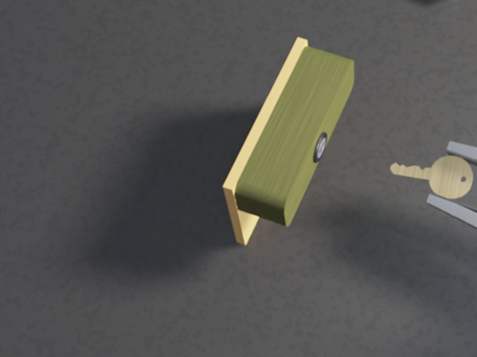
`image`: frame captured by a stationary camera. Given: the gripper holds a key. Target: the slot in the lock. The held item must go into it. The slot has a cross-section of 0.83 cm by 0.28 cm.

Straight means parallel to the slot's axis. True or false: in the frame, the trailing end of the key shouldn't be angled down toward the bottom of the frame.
False
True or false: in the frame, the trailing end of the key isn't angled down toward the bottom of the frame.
True
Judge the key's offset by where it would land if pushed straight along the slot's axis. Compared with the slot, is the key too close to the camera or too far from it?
Too far
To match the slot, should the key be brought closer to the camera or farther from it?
Closer
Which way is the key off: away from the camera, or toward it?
away
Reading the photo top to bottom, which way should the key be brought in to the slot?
Toward the bottom
